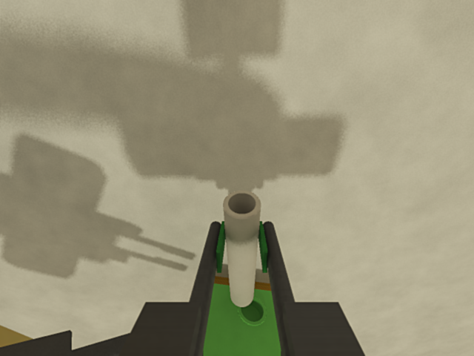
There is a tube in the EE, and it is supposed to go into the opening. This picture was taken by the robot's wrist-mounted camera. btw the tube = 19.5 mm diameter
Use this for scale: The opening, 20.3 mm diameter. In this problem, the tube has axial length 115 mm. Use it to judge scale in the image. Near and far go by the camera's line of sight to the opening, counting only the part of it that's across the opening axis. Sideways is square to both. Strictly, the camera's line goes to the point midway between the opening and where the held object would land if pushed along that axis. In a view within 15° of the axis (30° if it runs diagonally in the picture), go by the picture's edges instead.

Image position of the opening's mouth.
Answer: [252, 309]

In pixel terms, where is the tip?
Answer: [242, 294]

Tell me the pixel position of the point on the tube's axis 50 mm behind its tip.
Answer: [242, 265]

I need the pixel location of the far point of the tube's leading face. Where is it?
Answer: [246, 283]

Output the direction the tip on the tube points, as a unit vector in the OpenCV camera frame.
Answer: [0.00, 0.74, 0.67]

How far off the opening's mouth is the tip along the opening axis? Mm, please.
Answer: 13 mm

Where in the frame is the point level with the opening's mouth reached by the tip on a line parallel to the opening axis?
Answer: [238, 303]

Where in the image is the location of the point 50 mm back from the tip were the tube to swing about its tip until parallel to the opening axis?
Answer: [258, 254]

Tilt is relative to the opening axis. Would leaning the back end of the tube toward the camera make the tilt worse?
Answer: Yes

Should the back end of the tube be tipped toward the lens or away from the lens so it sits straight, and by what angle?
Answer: Away from the lens, 17°

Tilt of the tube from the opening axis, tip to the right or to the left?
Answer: right
